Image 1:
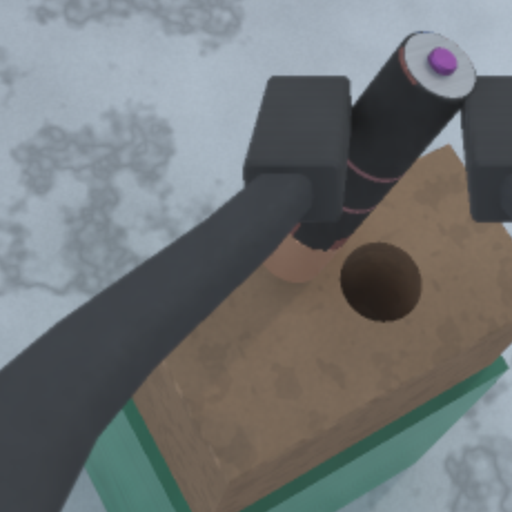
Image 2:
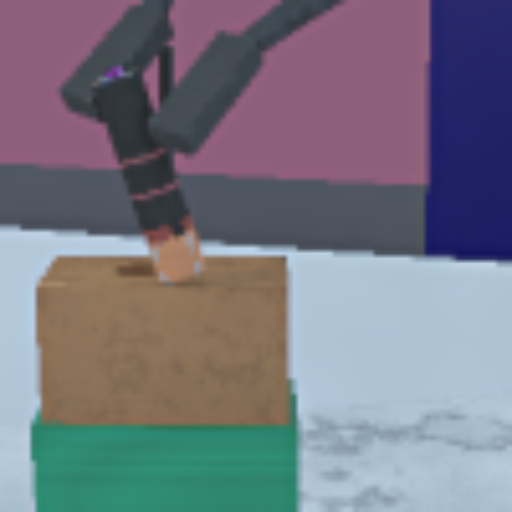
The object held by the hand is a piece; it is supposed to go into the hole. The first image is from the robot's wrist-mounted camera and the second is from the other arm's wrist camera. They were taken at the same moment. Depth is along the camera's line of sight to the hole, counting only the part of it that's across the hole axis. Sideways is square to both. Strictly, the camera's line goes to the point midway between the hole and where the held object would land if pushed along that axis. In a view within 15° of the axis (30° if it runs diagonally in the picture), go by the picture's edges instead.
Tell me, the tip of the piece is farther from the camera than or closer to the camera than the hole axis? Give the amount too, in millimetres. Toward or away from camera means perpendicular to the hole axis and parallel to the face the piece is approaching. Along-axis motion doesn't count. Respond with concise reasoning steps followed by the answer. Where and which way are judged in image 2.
Image 2: tip at (183, 274), hole at (140, 270)
Image 1: tip at (288, 250), hole at (381, 281)
Let g be the gap along the axis, d the offset away from image 2's camera, and s the offset to the right in image 2
s ≈ 9.2 mm
In image 2 it looks -1.0 mm out along the axis: 0.97 g + 0.24 d = -1.0
In image 1 it looks -13.1 mm across the axis (right is positive): 0.92 d - 0.4 s = -13.1
Solving: g = 1.5 mm, d = -10.2 mm
So: 10.2 mm closer
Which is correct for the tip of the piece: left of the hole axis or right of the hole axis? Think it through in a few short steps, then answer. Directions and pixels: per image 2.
Tip at (183, 274), hole at (140, 270)
Gap along the axis ≈ 1.6 mm
Pushed straight in, it lands at (183, 281)
Its miss has a component of 42.7 px right
Scale that way ≈ 4.66 px/mm
Offset = 42.7 / 4.66 = 9.2 mm
So: Right
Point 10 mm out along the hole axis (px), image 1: (397, 255)
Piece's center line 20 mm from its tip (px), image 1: (351, 173)
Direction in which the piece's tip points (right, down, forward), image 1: [-0.45, 0.60, 0.67]
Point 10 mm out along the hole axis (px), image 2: (139, 225)
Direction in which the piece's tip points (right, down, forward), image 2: [0.31, 0.94, 0.16]
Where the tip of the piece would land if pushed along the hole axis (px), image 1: (286, 254)
